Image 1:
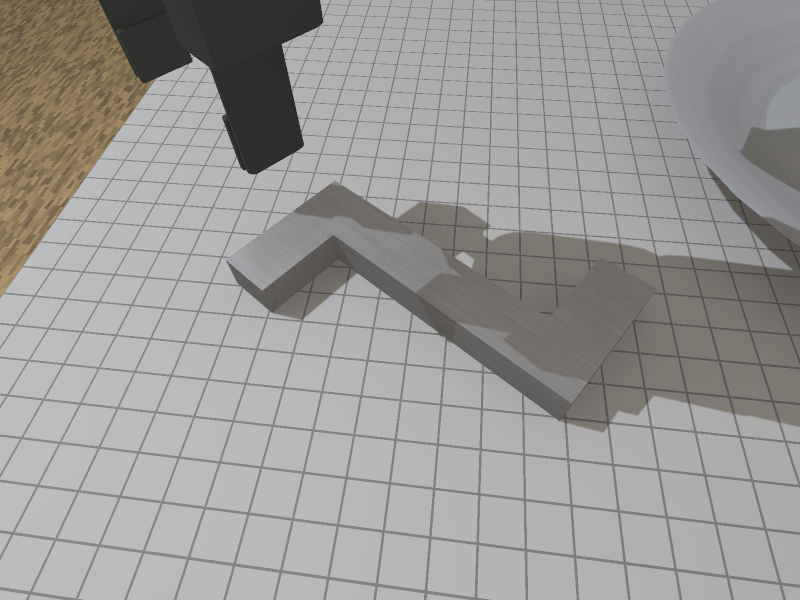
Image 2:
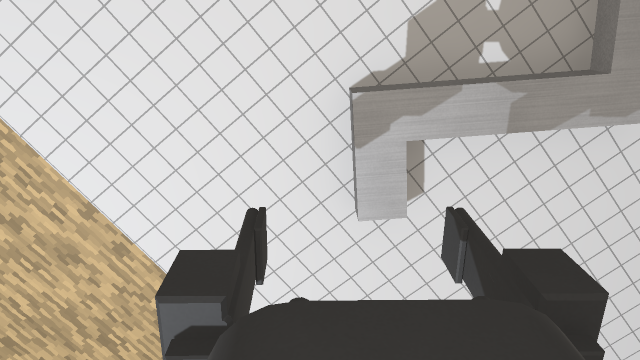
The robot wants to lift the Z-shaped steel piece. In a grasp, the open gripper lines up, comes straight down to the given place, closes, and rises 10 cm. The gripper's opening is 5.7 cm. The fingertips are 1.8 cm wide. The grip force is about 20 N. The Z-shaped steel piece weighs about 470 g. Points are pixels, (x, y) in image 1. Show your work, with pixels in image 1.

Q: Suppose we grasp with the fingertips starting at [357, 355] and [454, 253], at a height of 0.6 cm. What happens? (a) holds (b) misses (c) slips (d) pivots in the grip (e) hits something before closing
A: Way in: clear.
The fingers overlap it by 0.9 cm from their tips.
Width at the pads: 2.1 cm
Once gripped, the pads press on it head-on.
Weight: about 470 g
Center of mass: [433, 285], 0.4 cm horizontally from the middle of where it's gripped
The pads can hold that.
Answer: a
